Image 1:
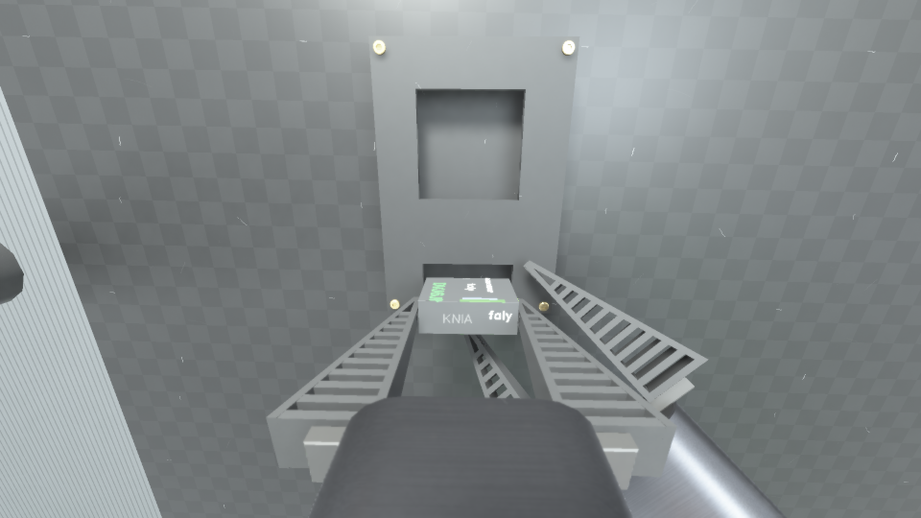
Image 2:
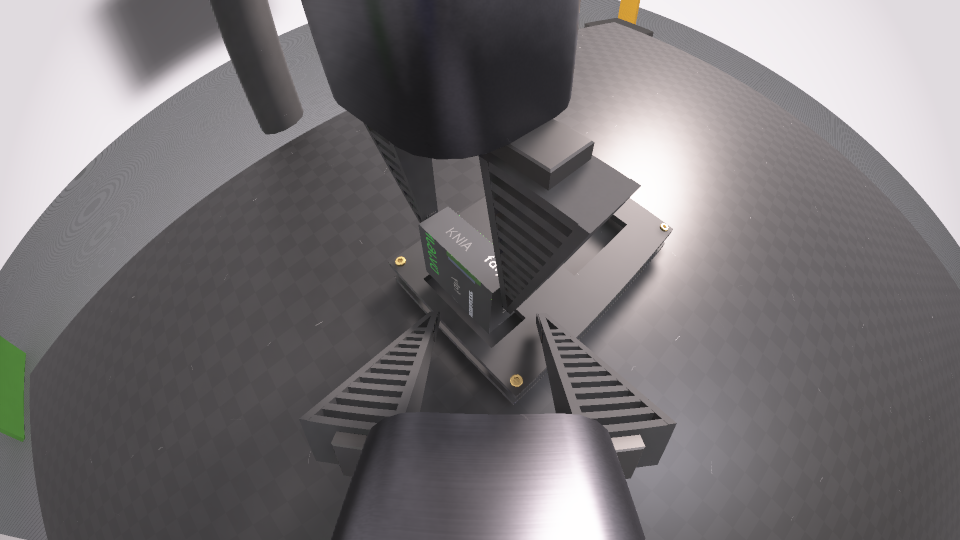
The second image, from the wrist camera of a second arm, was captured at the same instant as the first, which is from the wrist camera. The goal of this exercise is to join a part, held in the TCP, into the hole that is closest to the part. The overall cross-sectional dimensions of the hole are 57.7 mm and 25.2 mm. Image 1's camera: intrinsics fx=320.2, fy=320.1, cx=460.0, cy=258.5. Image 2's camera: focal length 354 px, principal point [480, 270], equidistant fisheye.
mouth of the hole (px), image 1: [467, 282]
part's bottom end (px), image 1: [467, 291]
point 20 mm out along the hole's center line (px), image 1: [467, 295]
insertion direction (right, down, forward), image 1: [0.02, -0.31, 0.95]
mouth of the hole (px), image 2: [472, 297]
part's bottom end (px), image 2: [468, 291]
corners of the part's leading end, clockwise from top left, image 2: [426, 271], [451, 254], [514, 312], [488, 333]
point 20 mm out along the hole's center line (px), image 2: [470, 278]
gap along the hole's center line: 9.7 mm
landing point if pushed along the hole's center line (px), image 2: [469, 300]
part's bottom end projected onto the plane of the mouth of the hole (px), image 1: [467, 285]
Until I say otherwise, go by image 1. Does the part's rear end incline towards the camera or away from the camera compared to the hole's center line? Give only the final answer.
towards
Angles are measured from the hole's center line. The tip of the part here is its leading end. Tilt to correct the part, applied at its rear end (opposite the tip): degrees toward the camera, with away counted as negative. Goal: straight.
-3.2°
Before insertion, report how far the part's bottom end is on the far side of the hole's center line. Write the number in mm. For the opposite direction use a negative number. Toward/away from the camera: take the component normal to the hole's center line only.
2.2
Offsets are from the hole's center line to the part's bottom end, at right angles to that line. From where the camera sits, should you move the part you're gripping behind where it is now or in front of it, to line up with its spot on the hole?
In front
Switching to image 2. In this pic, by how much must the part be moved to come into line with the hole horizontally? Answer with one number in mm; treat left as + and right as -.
-1.7 mm
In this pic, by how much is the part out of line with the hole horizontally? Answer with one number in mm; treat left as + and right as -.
+1.7 mm
